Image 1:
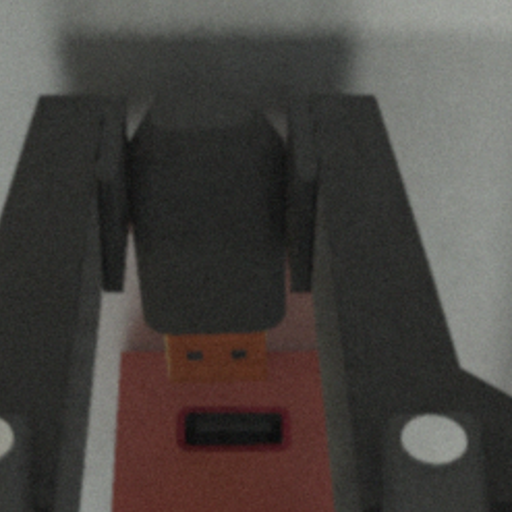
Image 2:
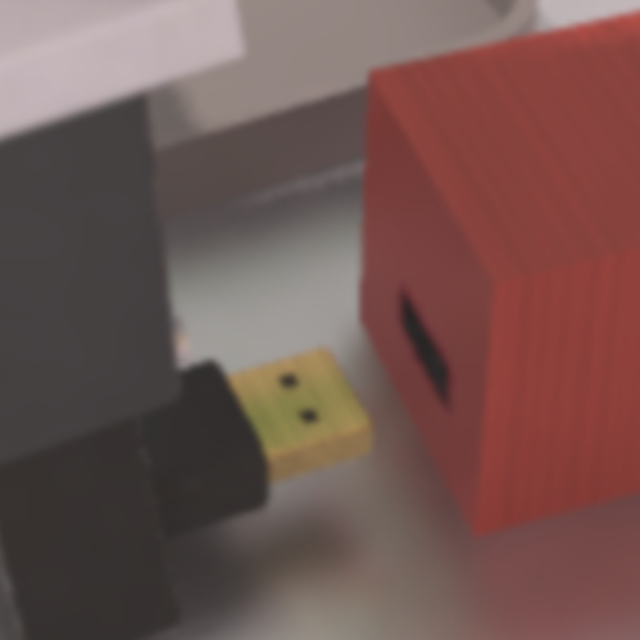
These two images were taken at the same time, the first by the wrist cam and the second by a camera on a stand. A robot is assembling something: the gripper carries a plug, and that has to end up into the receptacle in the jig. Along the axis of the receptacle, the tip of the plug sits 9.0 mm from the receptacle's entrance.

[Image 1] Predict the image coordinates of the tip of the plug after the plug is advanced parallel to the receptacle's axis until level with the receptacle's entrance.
(218, 412)

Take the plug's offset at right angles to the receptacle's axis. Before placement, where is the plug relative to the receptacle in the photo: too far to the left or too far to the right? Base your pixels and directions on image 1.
It's too far to the left.

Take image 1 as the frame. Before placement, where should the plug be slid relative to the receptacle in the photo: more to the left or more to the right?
It should be slid more to the right.

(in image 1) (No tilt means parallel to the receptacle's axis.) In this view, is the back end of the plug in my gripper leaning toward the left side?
Yes

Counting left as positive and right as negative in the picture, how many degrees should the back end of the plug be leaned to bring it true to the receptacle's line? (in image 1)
-3°

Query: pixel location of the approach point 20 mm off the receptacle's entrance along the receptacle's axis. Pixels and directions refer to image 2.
(242, 392)

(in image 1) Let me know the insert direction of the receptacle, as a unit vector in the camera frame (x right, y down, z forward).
[0.00, 0.75, 0.66]

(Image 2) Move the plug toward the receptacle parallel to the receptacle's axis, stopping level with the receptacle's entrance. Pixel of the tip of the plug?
(430, 377)

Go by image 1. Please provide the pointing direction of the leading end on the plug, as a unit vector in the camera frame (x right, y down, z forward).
[0.05, 0.76, 0.65]

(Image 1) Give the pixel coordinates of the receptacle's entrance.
(233, 428)

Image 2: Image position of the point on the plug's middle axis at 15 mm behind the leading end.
(213, 439)

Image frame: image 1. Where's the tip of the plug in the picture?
(218, 369)

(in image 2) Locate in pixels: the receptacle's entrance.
(424, 346)

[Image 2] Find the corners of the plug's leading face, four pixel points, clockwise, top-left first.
(327, 344), (374, 423), (372, 454), (326, 375)

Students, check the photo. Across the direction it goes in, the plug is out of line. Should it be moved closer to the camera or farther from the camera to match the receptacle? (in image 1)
Closer

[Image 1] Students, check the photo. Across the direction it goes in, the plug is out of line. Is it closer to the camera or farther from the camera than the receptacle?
Farther

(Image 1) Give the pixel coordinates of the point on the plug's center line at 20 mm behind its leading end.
(211, 259)

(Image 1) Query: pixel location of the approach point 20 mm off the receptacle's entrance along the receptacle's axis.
(236, 329)

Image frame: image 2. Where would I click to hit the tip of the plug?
(349, 398)
